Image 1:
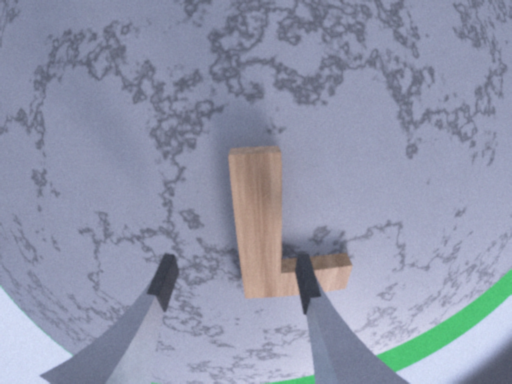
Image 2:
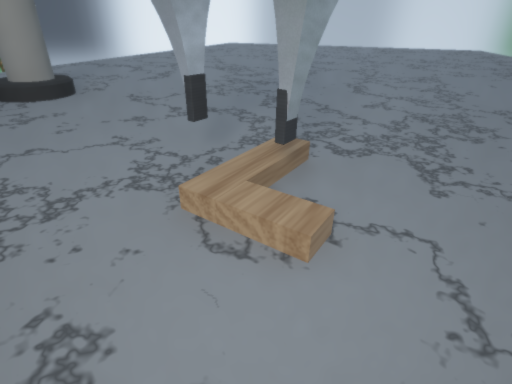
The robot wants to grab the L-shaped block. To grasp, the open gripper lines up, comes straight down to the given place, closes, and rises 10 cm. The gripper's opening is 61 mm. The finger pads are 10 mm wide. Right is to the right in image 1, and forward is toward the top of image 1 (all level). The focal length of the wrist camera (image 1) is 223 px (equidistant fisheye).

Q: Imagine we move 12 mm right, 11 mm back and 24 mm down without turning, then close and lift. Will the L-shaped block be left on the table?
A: No.

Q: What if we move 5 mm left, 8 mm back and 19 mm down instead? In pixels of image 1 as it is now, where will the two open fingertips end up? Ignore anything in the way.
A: (180, 251) and (280, 252)

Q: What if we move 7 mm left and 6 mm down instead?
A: (168, 254) and (280, 255)

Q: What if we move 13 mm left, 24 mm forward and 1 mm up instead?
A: (142, 225) and (271, 226)

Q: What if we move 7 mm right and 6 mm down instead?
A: (192, 255) and (306, 254)

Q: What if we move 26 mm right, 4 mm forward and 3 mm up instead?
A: (225, 262) and (346, 257)

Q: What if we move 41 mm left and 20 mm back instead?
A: (125, 280) and (219, 289)

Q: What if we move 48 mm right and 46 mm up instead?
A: (276, 348) and (415, 321)

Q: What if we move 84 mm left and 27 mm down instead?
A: (87, 227) and (155, 231)
